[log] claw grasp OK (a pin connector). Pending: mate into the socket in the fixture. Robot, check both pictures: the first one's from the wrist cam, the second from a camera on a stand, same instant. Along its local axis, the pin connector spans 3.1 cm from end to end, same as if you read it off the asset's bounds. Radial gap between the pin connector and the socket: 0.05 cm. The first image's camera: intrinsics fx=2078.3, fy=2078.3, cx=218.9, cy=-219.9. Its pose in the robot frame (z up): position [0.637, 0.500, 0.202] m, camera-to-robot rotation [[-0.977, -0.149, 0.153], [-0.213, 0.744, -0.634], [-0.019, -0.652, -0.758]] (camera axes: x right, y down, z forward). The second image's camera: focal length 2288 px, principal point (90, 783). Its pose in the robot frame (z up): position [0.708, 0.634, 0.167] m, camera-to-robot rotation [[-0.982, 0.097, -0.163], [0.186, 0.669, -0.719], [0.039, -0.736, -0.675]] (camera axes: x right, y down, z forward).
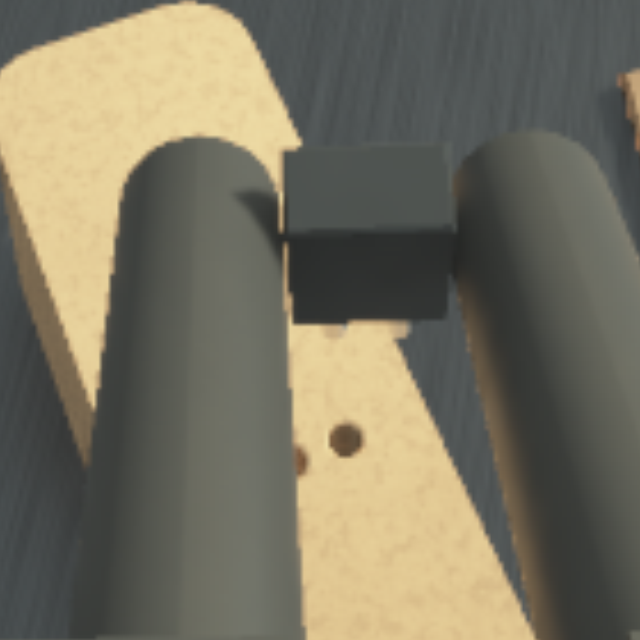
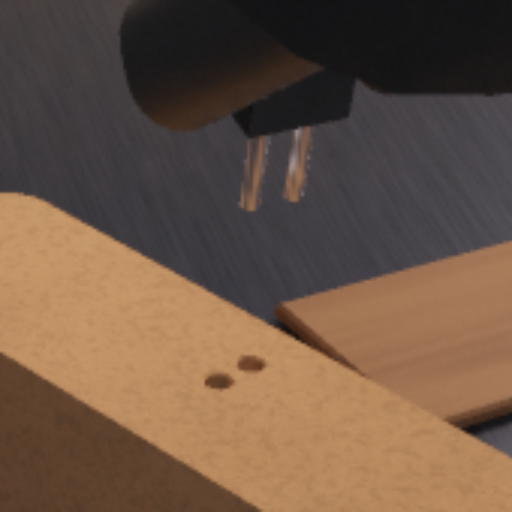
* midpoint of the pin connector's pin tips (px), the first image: (366, 326)
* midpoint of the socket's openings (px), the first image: (317, 449)
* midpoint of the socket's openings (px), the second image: (234, 372)
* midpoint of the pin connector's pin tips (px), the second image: (271, 200)
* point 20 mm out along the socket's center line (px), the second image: (250, 204)
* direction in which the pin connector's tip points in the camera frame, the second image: [-0.07, 0.62, 0.78]
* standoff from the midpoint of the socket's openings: 18.8 mm
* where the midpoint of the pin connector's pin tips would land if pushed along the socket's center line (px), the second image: (255, 356)
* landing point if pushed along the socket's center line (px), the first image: (358, 426)
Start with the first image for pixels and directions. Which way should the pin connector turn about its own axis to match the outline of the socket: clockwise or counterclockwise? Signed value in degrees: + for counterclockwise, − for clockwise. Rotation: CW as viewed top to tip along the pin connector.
+20.5
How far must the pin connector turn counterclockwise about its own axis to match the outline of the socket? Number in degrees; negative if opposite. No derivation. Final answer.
+20.5
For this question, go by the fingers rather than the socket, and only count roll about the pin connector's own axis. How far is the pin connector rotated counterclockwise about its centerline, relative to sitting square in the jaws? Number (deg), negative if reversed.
+0.2
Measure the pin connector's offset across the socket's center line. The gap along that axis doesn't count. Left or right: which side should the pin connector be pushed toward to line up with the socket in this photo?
left
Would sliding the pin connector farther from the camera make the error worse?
Yes
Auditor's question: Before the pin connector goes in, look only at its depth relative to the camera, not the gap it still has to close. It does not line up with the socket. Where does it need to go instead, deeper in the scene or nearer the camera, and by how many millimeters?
Nearer the camera, 2.3 mm
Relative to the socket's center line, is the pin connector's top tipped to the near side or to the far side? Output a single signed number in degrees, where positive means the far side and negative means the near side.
-9.3
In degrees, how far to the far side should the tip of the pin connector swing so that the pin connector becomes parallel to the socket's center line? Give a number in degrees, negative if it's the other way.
-9.3
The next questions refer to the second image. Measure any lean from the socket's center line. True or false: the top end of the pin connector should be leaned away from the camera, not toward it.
True
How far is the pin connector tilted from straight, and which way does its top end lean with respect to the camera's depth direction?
9.1 degrees, top end toward the camera
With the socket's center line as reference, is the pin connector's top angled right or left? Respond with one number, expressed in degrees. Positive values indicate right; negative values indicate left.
+2.5
